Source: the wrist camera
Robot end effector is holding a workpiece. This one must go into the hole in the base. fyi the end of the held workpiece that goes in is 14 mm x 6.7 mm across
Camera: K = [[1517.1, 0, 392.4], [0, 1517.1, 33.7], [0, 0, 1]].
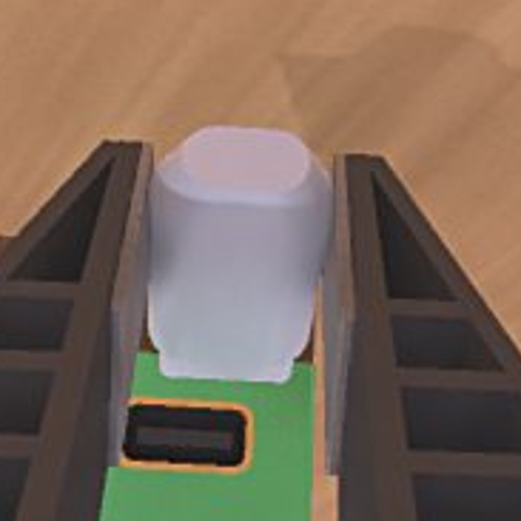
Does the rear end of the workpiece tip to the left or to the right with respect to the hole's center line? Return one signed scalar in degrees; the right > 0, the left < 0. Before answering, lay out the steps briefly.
Tip at [226, 351]
30 mm back along its center line: [241, 213]
If it were straight, that would be at [252, 208]
The difference has a component of 10.2 px to the left
At about 10.9 px/mm, that's 10.2 / 10.9 = 0.9 mm
Its rear end leans asin(0.9 / 30) = 2° that way, so its tip points to the right
=> -2
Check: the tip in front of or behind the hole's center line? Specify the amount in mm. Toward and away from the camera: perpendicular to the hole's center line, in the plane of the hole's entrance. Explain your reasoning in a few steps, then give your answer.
Tip at [226, 351], hole at [185, 435]
Gap along the axis ≈ 24.1 mm
Pushed straight in, it lands at [211, 439]
Its miss has a component of 1.2 px toward the viewer
Scale that way ≈ 7.99 px/mm
Offset = 1.2 / 7.99 = 0.2 mm
=> 0.2 mm in front
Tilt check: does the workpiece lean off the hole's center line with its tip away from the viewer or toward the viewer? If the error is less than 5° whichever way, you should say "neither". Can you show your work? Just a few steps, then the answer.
If it were straight, the workpiece would be seen about 26° from end-on
It's seen about 25° from end-on
Its rear end leans 26 - 25 = 1° toward the viewer, so its tip points away from the viewer
=> neither
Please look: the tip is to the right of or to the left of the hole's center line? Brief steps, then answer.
Tip at [226, 351], hole at [185, 435]
Gap along the axis ≈ 24.1 mm
Pushed straight in, it lands at [211, 439]
Its miss has a component of 26.5 px to the right
Scale that way ≈ 8.37 px/mm
Offset = 26.5 / 8.37 = 3.2 mm
=> Right
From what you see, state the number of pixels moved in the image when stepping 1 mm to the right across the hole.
8.4
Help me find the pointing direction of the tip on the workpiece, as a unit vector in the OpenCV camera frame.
[-0.13, 0.59, 0.80]
